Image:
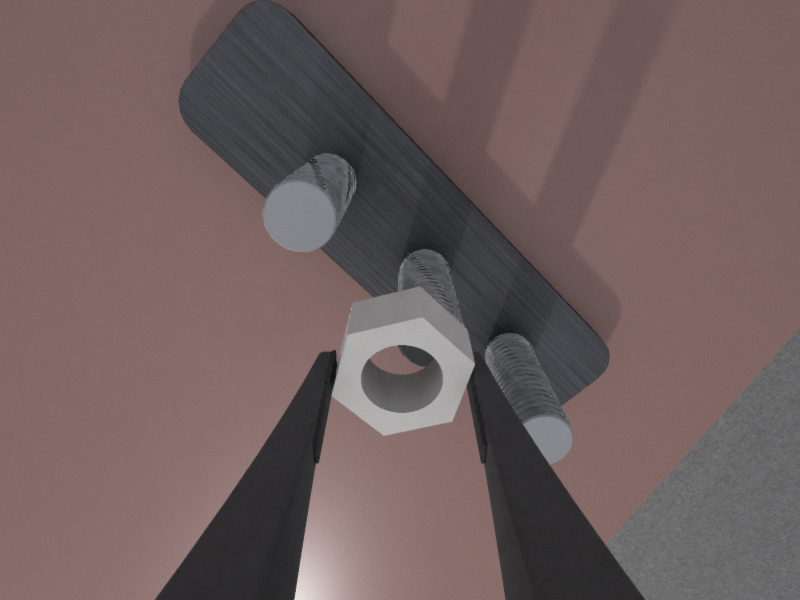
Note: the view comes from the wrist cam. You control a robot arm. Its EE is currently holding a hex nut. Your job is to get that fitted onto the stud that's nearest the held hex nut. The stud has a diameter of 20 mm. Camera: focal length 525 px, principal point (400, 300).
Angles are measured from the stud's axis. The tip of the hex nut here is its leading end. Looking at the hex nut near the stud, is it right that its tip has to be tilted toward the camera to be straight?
No
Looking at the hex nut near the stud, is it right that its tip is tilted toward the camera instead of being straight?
Yes
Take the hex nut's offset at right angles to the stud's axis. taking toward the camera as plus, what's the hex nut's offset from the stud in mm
+1 mm
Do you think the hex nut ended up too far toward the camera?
Yes
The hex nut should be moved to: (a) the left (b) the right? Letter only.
b
